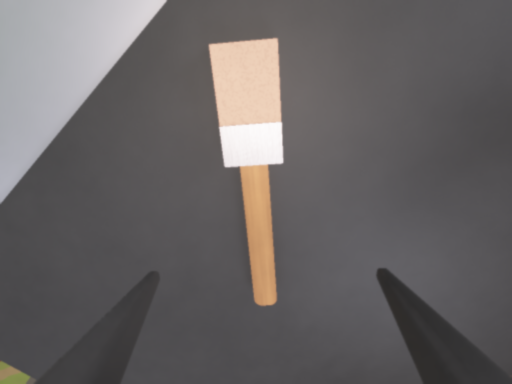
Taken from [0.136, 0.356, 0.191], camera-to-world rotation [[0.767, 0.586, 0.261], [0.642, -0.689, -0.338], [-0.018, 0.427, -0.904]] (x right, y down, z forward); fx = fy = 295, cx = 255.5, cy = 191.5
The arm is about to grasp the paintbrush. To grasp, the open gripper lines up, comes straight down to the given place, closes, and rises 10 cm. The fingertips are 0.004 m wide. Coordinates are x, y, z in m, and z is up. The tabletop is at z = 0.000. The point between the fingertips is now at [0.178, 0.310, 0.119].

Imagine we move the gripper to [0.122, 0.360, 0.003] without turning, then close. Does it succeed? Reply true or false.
false

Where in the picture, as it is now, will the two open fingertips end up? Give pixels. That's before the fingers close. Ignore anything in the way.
[187, 30] and [307, 26]

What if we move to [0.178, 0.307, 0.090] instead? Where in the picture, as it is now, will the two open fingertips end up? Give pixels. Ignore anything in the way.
[178, 230] and [346, 227]

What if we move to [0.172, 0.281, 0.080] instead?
[142, 247] and [289, 244]

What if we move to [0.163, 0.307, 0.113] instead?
[121, 245] and [332, 242]

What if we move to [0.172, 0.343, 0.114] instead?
[208, 185] and [450, 180]

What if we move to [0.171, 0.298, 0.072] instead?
[165, 214] and [311, 211]

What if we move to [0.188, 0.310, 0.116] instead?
[188, 284] and [395, 282]

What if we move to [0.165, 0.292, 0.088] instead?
[133, 234] and [295, 231]
